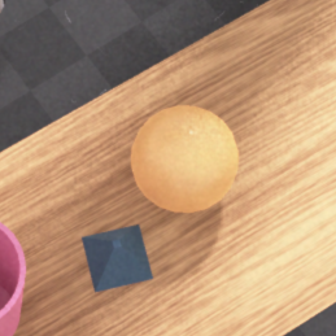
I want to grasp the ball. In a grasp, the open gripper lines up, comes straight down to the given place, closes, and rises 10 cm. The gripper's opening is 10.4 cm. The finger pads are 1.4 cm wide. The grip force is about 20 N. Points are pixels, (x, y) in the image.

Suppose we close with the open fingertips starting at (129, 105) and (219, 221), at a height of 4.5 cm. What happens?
It's held firmly, and lifts cleanly.
